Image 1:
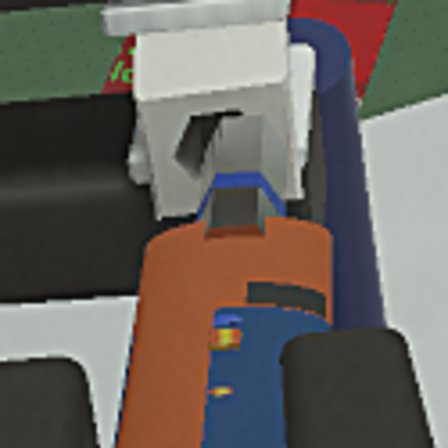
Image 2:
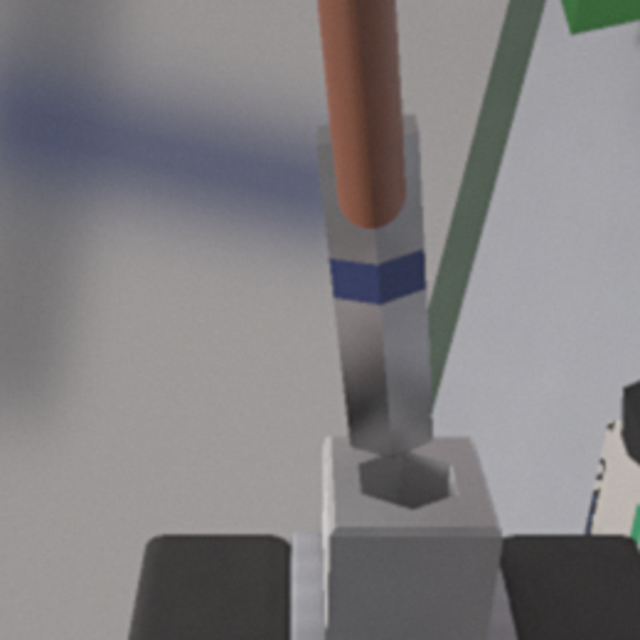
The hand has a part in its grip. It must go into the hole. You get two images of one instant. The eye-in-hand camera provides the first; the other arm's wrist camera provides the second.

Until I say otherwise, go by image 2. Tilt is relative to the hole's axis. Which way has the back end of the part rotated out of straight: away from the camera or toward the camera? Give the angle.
Toward the camera, 3.4°
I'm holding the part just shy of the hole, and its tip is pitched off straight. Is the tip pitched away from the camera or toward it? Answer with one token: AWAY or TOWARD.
AWAY
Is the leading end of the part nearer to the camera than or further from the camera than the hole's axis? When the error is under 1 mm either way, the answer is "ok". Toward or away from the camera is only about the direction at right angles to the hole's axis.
further
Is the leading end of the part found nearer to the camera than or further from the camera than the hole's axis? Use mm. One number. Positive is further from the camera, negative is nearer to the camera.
2
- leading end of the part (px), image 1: (246, 149)
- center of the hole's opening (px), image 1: (220, 150)
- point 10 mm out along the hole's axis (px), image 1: (222, 222)
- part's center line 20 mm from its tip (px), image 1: (236, 270)
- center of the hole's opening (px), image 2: (407, 478)
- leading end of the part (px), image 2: (390, 432)
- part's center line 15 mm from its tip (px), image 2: (372, 203)
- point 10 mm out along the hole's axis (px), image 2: (418, 333)
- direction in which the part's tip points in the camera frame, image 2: [0.12, 0.80, 0.59]
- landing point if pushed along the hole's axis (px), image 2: (388, 461)
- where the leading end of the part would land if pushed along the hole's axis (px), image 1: (245, 134)
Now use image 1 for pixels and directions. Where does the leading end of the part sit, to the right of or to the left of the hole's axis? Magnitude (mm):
2 mm right
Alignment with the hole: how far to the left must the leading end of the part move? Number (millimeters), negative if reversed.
2
